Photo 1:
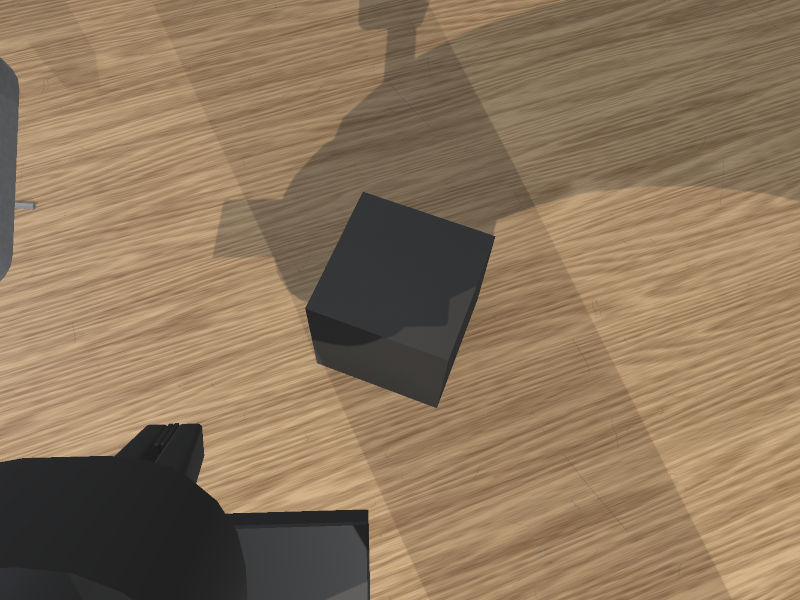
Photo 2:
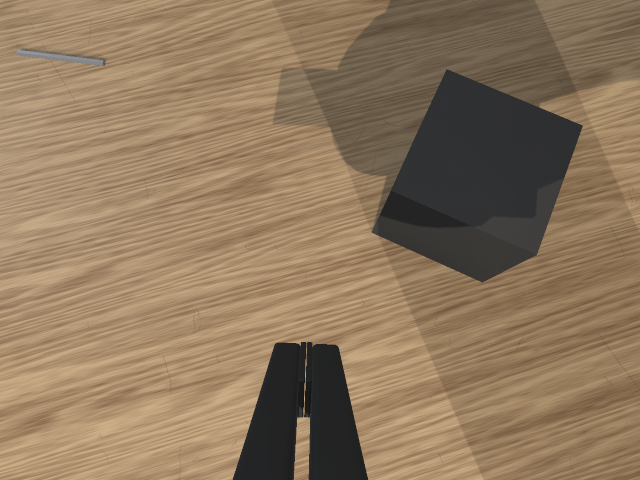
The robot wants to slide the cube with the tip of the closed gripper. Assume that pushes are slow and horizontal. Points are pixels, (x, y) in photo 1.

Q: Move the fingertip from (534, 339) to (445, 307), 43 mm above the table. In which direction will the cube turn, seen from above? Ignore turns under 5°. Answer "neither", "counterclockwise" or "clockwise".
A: neither

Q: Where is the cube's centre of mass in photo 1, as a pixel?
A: (401, 303)
